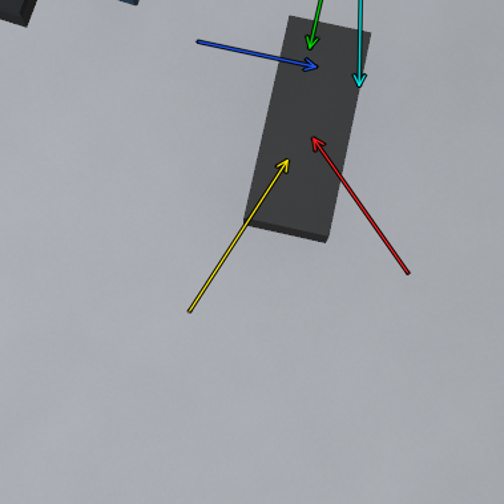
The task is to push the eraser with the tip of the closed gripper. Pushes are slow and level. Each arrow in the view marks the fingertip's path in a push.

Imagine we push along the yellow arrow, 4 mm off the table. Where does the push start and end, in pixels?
From (189, 311) to (287, 160)

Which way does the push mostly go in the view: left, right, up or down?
up

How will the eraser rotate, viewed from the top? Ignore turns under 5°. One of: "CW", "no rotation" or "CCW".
no rotation
